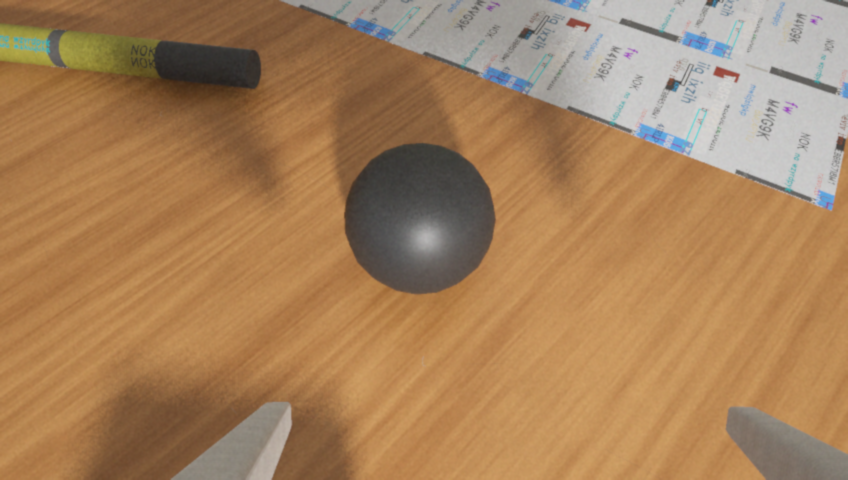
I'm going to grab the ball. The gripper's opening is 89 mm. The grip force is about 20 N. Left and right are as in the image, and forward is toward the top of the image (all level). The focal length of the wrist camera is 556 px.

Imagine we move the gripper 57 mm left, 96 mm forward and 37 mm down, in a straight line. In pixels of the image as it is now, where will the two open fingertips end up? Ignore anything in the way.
(185, 169) and (437, 172)

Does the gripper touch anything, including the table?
Yes

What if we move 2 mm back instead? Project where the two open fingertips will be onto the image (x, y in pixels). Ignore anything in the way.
(289, 427) and (730, 431)

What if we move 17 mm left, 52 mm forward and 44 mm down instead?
(286, 291) and (563, 294)
